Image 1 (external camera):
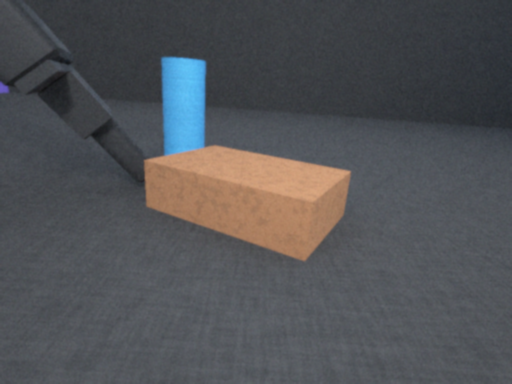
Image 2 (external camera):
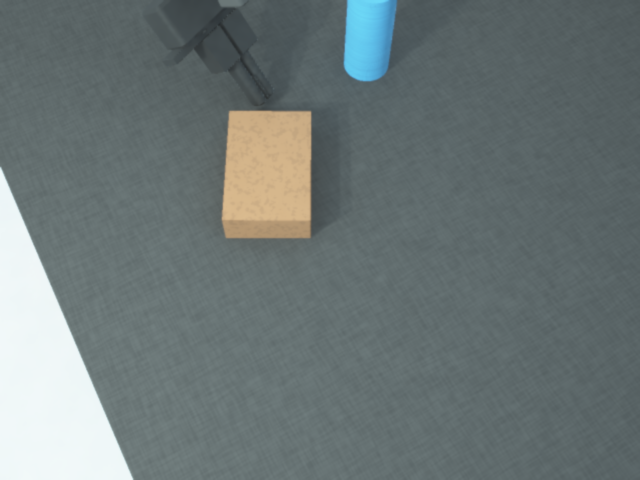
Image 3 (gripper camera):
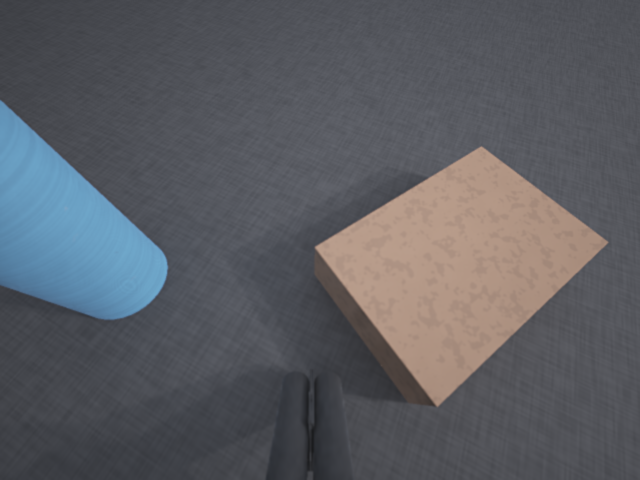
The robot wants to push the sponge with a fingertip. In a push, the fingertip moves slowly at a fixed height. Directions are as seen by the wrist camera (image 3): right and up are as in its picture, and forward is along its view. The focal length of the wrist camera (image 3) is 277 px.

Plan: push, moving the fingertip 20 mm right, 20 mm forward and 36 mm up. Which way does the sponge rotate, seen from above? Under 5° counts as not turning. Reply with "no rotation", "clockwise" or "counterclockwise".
clockwise
